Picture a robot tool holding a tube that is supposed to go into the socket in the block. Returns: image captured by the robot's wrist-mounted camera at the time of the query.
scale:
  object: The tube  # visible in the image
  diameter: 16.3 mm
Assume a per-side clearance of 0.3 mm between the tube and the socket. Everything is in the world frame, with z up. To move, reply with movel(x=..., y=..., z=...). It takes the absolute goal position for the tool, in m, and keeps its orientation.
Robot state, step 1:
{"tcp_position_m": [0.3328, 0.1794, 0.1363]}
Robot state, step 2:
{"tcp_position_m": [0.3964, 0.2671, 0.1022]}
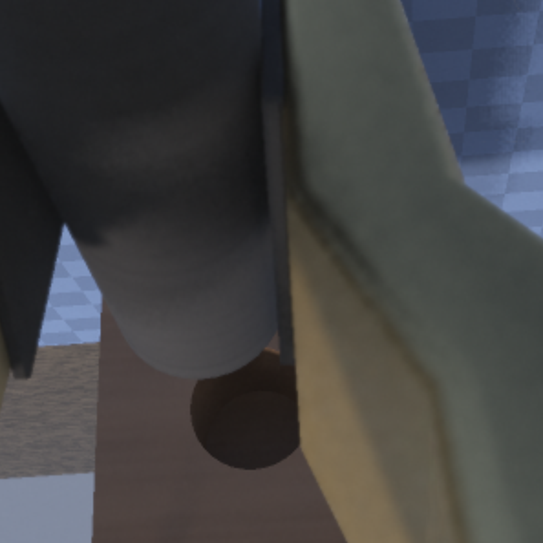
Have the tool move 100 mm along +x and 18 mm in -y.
movel(x=0.4964, y=0.2491, z=0.1022)
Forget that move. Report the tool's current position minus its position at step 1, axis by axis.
[0.0636, 0.0877, -0.0341]
